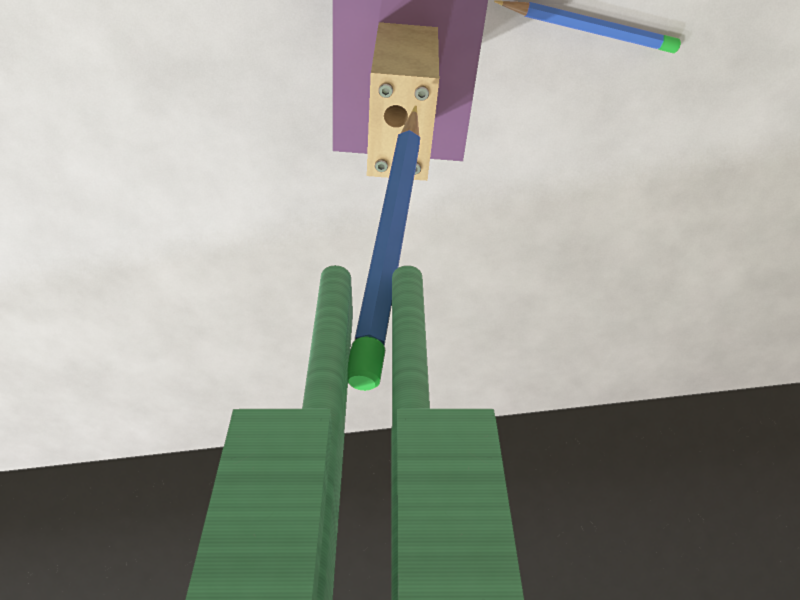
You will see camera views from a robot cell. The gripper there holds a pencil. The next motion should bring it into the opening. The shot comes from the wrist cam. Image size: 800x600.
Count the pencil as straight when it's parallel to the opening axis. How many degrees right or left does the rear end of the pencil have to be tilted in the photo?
5° right.
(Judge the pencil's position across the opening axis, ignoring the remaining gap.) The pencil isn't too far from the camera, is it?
No, it isn't.
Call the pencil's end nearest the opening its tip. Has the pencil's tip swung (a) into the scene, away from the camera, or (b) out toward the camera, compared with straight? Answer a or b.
b
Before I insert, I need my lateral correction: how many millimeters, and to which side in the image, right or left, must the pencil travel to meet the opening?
6.6 mm, left
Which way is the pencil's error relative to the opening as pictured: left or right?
Right
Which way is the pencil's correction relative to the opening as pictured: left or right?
Left
